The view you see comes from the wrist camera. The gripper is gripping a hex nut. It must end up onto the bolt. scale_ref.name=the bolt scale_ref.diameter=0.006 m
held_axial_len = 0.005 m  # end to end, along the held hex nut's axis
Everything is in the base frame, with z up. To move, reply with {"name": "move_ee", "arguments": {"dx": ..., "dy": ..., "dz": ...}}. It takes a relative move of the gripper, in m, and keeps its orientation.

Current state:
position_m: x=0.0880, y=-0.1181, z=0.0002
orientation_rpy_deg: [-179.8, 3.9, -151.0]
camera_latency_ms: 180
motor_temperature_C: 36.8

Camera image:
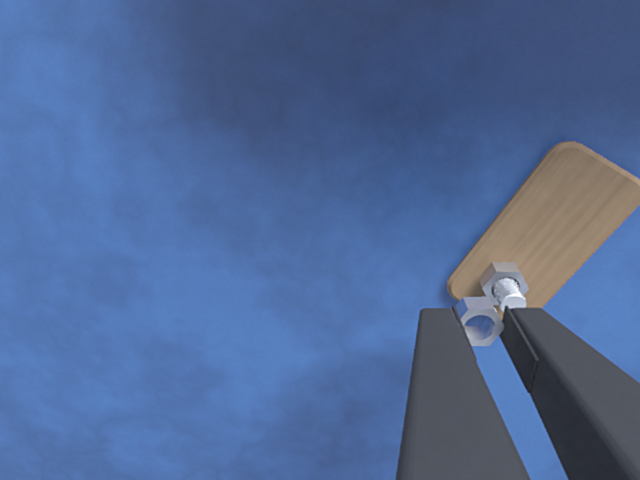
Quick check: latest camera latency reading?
180 ms
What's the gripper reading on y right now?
-0.1181 m
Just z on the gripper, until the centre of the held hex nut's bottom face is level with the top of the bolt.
{"name": "move_ee", "arguments": {"dx": 0.0000, "dy": 0.0000, "dz": -0.0045}}
